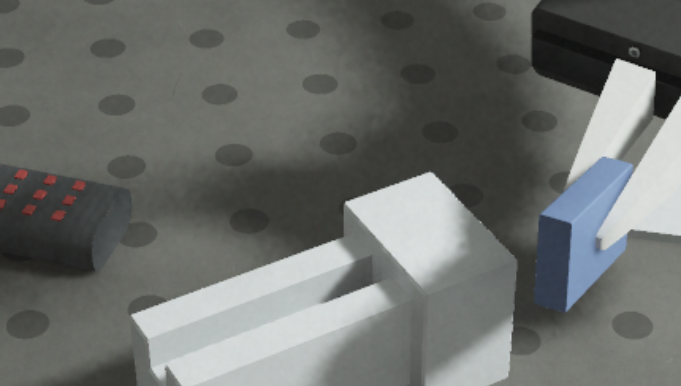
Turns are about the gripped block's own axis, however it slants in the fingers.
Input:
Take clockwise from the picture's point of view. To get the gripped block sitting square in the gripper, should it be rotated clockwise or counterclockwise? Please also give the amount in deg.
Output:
5° clockwise
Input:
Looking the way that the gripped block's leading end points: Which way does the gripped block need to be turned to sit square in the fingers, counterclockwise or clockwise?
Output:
Counterclockwise
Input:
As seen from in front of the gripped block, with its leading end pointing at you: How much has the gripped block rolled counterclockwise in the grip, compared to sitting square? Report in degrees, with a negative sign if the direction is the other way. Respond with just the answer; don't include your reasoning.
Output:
5
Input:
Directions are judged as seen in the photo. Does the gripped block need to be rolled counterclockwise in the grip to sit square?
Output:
No
